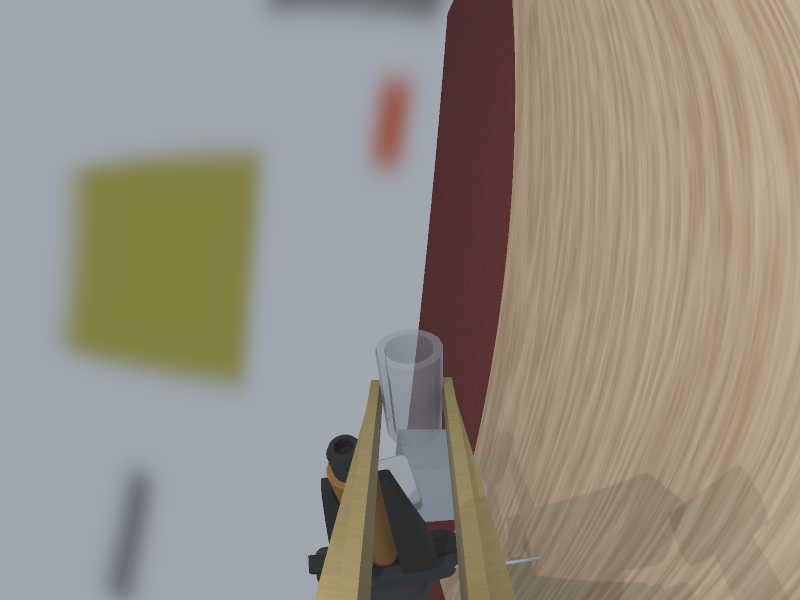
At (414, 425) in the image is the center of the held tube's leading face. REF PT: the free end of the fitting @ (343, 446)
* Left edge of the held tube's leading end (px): (387, 430)
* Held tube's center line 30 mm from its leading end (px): (410, 362)
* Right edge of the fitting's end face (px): (359, 444)
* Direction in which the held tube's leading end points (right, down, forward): [0.06, 0.88, 0.48]
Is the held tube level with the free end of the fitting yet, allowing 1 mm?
Yes
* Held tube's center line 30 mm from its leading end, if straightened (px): (410, 362)
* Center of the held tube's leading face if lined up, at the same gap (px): (343, 446)
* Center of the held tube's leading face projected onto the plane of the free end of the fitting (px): (414, 425)
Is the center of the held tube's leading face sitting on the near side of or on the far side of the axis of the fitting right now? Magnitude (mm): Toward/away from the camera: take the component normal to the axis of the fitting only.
Far side, 4.1 mm
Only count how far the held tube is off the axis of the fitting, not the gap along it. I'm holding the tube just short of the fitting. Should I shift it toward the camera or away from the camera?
I should shift it toward the camera.
